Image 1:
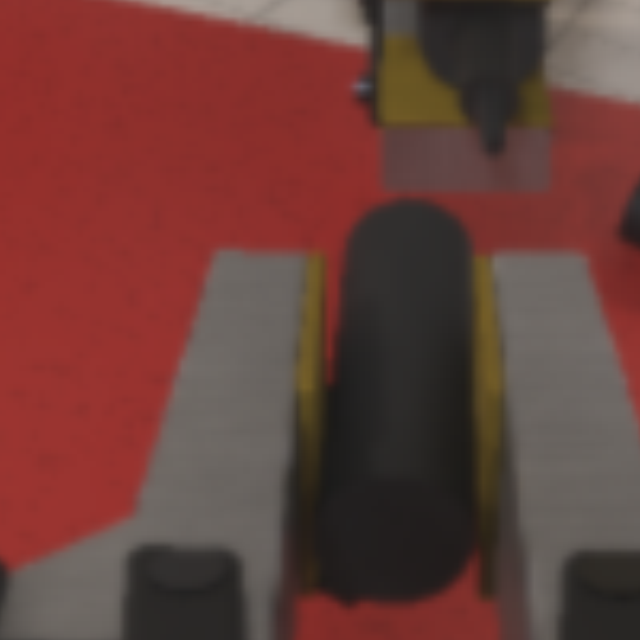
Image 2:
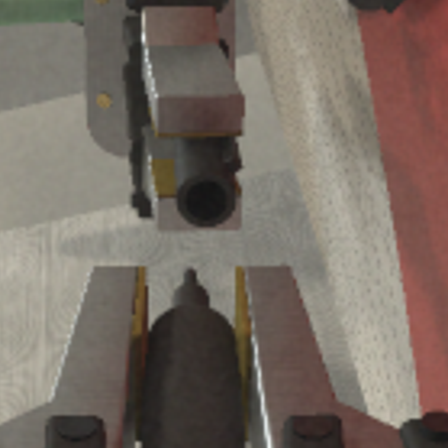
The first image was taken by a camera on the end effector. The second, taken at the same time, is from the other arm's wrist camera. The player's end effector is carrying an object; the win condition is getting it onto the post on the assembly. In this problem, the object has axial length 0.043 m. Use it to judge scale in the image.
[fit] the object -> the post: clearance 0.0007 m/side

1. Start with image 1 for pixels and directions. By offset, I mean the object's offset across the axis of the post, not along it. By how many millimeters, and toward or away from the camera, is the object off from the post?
3 mm away from the camera.
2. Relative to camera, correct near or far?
Near
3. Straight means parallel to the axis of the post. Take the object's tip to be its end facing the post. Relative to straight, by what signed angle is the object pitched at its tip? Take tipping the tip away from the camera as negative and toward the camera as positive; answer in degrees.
-2°
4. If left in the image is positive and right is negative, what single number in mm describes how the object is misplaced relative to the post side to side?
+8 mm
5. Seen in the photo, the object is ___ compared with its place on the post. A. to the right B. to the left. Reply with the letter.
B
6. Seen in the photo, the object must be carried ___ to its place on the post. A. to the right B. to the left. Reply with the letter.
A
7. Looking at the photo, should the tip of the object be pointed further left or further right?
It should be pointed further left.
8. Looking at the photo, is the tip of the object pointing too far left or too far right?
It's pointing too far right.
